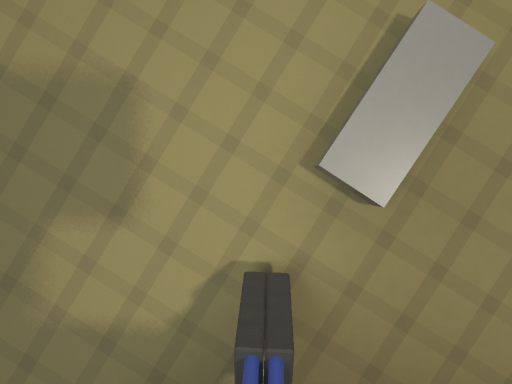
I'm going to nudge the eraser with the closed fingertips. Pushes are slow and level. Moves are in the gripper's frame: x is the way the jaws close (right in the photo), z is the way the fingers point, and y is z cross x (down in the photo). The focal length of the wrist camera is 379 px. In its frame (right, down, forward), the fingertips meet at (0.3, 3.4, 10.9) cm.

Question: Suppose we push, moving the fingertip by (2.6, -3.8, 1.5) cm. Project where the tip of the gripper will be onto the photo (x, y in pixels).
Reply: (361, 170)

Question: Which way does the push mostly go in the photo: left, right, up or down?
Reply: up

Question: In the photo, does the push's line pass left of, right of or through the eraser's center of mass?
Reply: Through it

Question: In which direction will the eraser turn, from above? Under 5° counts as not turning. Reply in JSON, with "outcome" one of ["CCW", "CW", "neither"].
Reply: {"outcome": "neither"}
